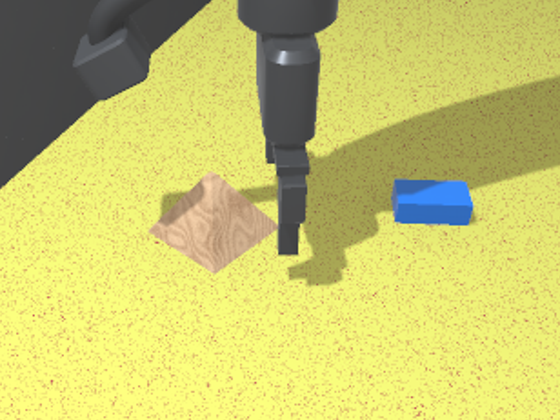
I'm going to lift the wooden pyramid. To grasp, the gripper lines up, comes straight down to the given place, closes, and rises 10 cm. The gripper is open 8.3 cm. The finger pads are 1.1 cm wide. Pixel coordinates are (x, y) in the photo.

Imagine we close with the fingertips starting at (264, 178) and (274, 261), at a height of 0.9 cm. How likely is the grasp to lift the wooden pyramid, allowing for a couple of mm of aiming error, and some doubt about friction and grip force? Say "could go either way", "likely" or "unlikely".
unlikely
